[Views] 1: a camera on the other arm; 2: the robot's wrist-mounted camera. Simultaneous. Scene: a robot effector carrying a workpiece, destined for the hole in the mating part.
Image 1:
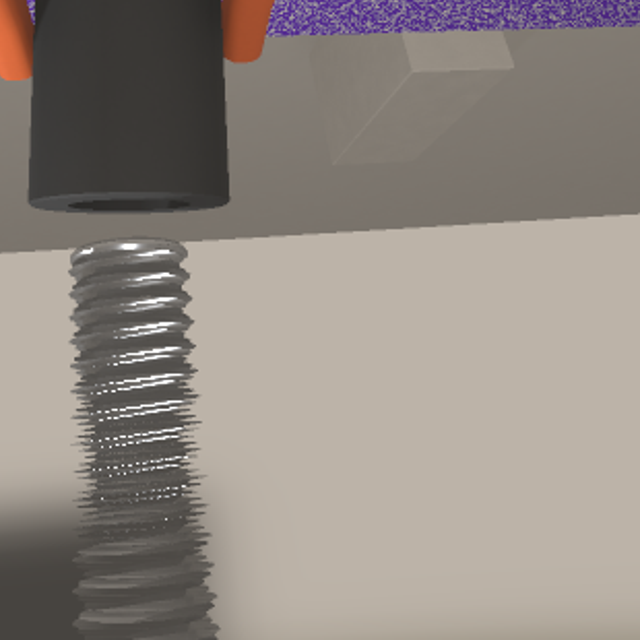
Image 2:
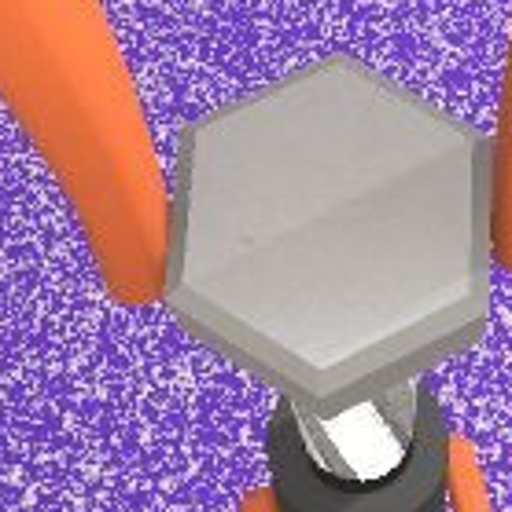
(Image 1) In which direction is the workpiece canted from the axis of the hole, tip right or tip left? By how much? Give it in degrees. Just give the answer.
3 deg left
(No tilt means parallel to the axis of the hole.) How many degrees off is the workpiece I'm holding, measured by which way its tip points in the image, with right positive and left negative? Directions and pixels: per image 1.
-3°
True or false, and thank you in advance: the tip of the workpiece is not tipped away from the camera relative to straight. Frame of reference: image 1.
False
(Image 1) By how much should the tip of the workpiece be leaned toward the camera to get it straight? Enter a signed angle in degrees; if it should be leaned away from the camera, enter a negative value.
11°
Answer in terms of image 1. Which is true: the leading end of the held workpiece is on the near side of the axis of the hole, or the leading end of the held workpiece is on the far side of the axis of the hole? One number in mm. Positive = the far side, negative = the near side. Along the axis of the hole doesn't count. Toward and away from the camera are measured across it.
-0.2
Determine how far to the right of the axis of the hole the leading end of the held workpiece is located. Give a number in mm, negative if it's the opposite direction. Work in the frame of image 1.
-0.2
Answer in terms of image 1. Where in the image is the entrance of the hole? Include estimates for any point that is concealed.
(129,205)
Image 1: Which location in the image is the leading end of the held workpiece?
(128,251)
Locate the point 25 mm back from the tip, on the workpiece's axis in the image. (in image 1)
(136,419)
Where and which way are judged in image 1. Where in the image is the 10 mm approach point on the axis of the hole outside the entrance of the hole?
(129,267)
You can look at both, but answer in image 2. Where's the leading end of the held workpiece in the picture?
(358,425)
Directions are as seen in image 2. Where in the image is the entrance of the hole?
(357,440)
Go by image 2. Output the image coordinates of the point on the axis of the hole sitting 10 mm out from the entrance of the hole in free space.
(356,419)
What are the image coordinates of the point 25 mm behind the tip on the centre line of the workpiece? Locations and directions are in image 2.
(354,399)
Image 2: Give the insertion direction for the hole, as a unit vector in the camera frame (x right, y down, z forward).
[0.03, 0.51, 0.86]
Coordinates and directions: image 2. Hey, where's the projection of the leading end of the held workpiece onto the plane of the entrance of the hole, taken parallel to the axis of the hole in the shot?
(359,440)
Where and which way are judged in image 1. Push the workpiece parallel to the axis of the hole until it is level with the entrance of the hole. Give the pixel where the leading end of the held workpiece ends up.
(128,205)
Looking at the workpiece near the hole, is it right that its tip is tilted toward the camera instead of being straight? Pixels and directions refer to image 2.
No
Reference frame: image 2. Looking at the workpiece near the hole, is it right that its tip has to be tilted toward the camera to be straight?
Yes
